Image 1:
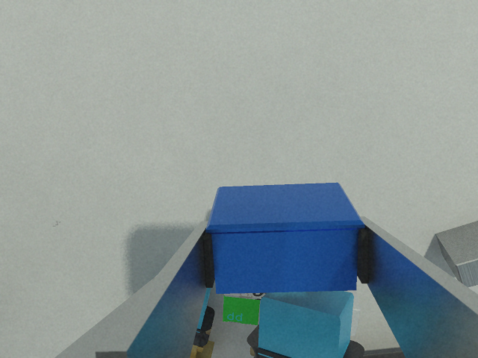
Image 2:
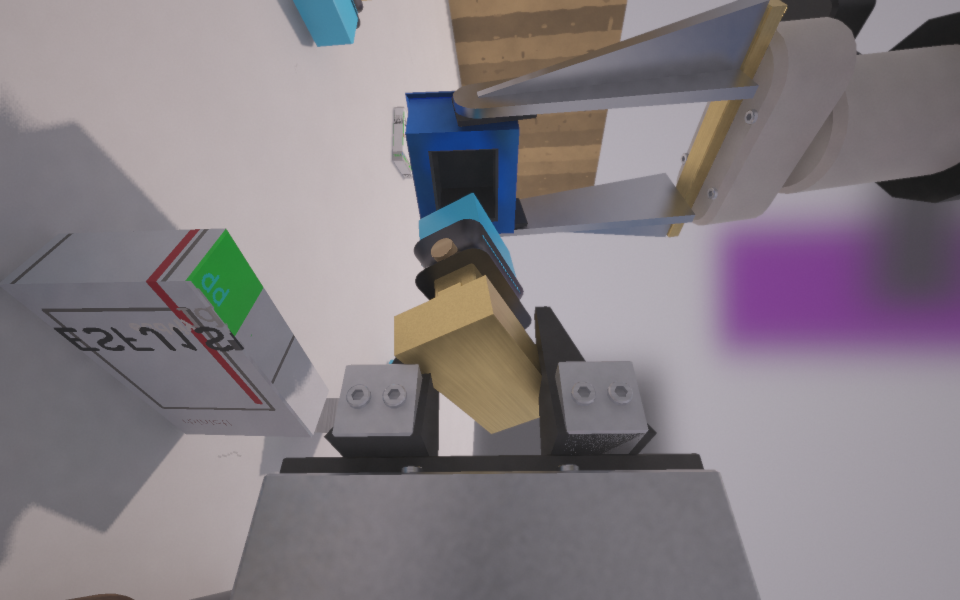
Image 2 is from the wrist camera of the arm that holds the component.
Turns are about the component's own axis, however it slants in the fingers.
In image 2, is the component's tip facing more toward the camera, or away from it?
Away
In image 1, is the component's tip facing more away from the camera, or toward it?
Toward
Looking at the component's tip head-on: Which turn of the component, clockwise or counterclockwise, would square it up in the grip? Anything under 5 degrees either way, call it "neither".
Counterclockwise
